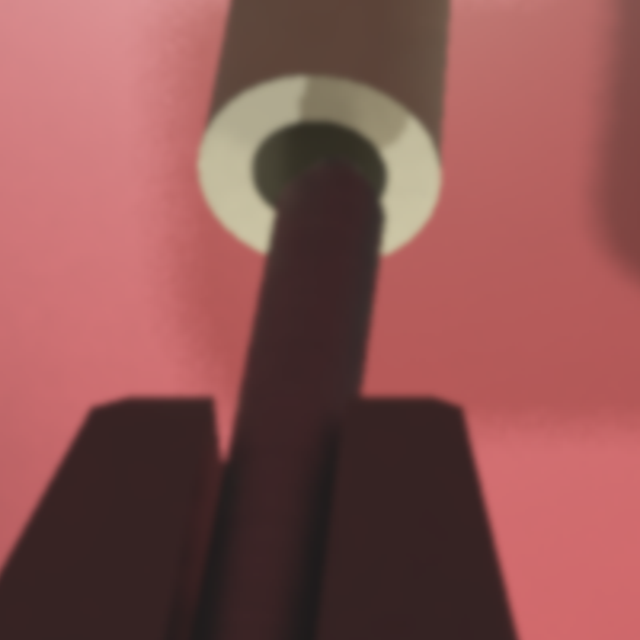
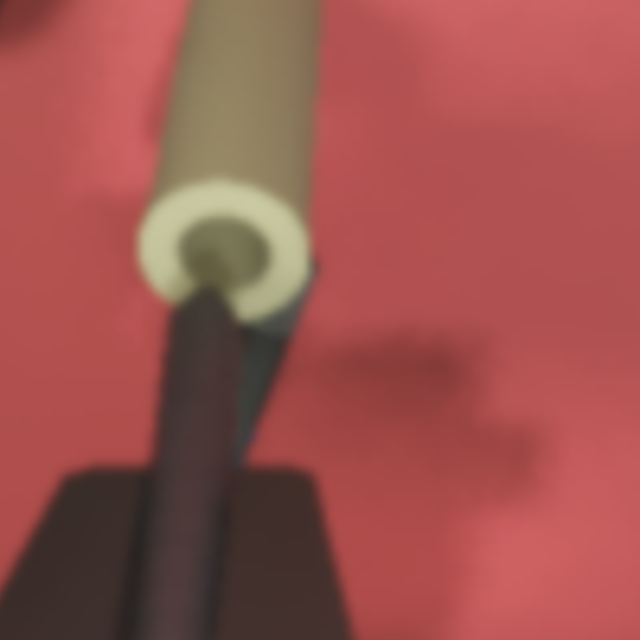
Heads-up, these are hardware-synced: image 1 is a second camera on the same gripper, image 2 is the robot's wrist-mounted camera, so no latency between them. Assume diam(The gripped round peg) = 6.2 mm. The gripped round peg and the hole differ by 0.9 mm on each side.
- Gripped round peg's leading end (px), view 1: [337, 174]
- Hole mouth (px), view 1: [319, 174]
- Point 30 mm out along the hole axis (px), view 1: [270, 557]
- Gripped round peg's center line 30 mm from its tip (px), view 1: [272, 564]
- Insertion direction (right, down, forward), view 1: [0.00, -0.65, 0.76]
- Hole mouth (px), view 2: [224, 254]
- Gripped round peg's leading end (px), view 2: [206, 296]
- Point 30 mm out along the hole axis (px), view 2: [190, 510]
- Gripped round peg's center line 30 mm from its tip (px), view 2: [181, 568]
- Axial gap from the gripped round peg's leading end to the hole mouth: 3 mm
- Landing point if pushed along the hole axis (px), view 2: [209, 276]
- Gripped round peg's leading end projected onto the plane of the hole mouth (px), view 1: [341, 143]
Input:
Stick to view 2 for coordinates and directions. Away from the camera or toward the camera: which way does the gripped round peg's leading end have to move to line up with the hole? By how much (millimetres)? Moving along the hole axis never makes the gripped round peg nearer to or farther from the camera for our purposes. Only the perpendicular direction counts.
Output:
Toward, 2 mm
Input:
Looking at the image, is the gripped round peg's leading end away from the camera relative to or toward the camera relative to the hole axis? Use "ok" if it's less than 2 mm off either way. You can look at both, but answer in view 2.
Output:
Away
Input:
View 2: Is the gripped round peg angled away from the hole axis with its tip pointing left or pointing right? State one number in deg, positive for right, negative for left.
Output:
-1.6
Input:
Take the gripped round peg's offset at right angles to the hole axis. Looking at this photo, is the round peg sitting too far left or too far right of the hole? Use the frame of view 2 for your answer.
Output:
It's sitting too far left.
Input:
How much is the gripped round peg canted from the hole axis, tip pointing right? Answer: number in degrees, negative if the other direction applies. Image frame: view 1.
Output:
1.6
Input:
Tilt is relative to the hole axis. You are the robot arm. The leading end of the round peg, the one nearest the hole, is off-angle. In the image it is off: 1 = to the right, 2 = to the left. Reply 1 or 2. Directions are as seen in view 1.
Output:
1
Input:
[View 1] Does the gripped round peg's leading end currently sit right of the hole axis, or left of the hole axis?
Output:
Right
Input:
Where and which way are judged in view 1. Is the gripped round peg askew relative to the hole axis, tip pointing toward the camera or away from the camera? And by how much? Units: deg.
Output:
Away, 0.5 deg
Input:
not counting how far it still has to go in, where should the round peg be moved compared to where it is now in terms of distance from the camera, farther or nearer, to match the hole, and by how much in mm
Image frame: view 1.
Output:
farther, 2 mm
